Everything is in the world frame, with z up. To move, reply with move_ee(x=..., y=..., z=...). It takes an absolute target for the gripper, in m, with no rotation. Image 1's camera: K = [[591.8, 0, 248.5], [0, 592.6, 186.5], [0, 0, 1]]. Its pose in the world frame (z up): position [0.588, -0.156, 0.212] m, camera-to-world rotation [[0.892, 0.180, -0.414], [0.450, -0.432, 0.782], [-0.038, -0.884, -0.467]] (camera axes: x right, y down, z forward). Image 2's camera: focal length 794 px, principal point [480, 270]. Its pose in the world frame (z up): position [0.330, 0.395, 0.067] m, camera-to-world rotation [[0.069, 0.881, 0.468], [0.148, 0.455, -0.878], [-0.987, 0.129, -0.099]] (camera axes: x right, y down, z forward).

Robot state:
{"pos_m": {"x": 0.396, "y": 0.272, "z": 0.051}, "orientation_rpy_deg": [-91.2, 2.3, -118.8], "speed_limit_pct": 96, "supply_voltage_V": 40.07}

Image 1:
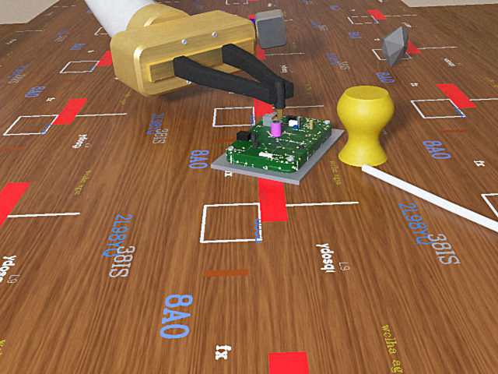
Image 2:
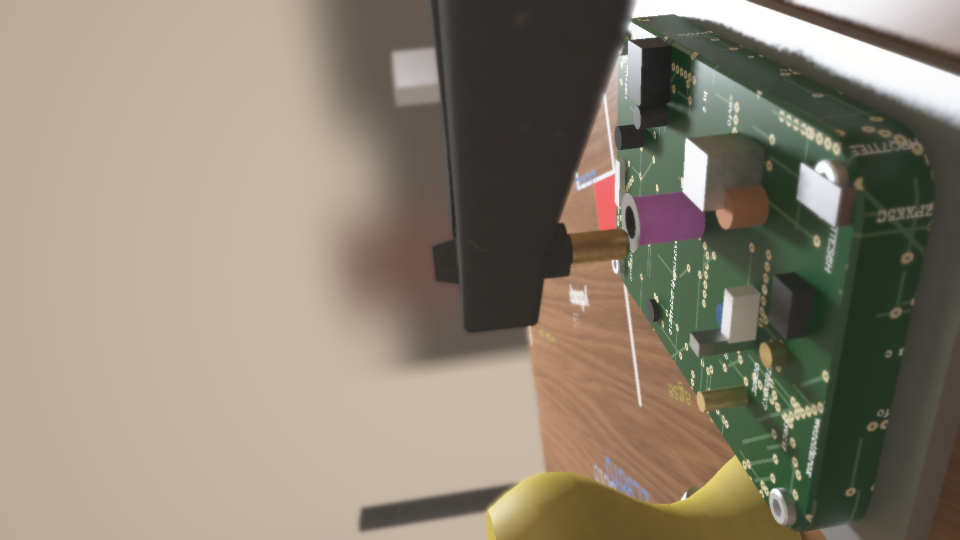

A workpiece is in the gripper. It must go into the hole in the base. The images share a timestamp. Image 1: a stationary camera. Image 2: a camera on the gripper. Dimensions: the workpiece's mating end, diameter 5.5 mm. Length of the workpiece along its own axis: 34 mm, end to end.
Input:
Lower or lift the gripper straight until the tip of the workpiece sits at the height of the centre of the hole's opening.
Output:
move_ee(x=0.396, y=0.272, z=0.050)
